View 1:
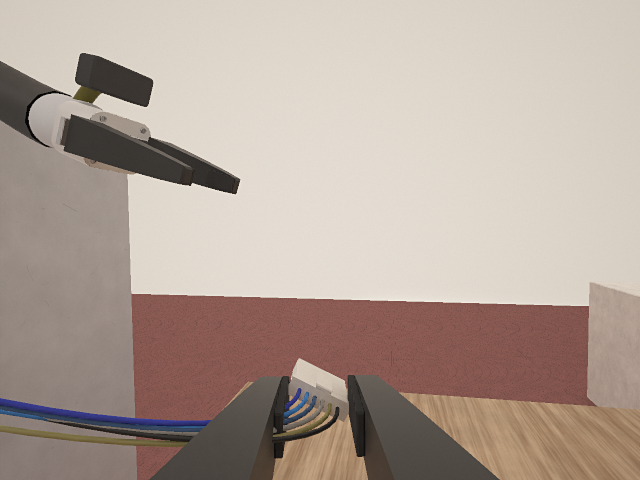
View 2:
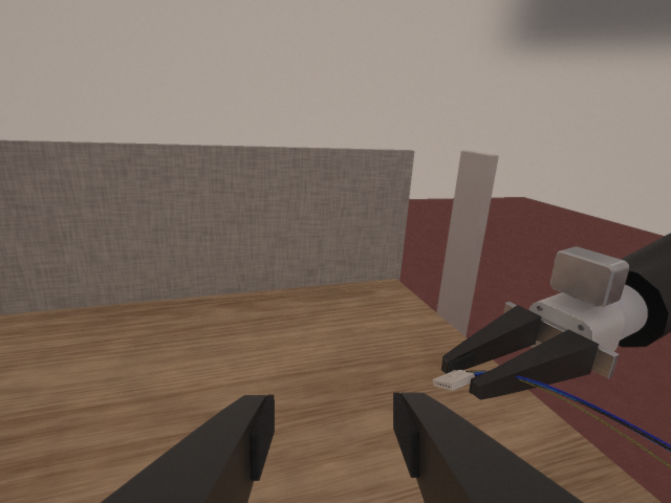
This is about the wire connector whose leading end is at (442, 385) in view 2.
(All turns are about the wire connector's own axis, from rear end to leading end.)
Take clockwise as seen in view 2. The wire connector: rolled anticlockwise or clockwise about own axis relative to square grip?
Anticlockwise

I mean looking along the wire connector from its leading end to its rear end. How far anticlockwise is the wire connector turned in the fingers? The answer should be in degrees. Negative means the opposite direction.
27

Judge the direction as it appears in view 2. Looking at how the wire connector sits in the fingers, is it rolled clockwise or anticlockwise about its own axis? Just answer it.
Anticlockwise
